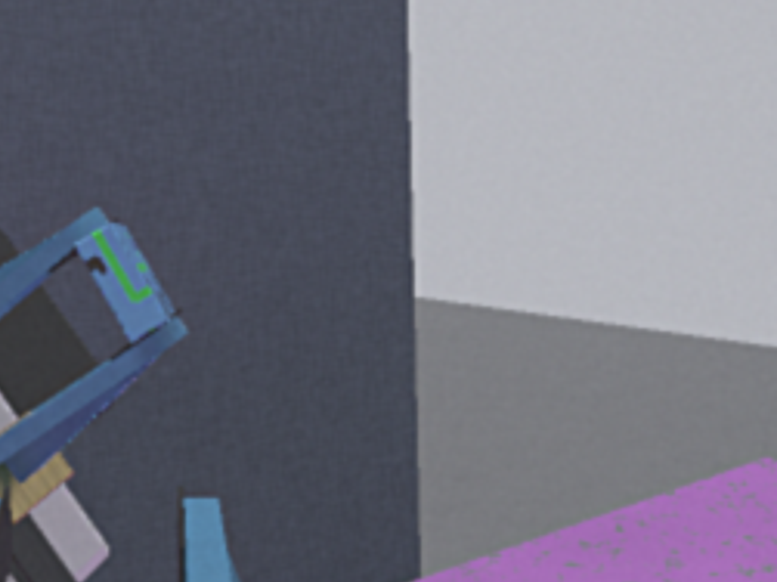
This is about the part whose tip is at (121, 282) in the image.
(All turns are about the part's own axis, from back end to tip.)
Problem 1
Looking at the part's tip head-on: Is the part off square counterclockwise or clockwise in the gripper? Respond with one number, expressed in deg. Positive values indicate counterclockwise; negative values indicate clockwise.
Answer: -6
